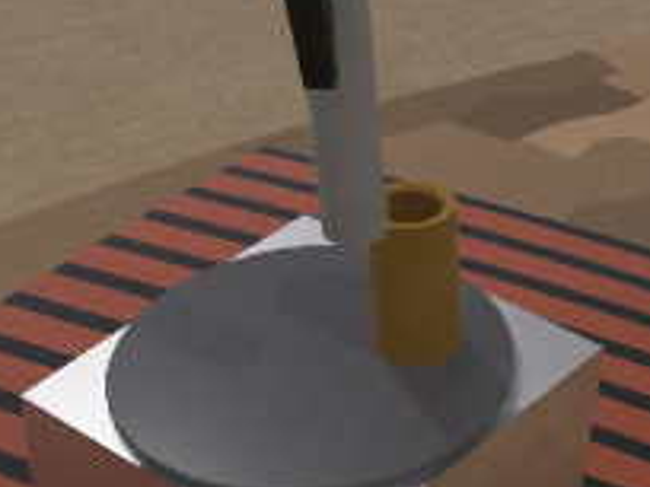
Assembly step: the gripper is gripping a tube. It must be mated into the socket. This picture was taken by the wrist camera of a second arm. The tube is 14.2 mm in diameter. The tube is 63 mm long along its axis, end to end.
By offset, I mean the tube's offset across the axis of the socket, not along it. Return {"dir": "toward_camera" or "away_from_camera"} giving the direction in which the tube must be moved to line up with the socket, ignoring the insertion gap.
{"dir": "away_from_camera"}
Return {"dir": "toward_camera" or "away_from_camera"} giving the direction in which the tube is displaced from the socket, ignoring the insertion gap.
{"dir": "toward_camera"}
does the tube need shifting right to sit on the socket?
yes
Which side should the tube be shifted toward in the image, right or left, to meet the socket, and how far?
Right, 12.3 mm
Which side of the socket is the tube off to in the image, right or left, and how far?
Left, 12.3 mm
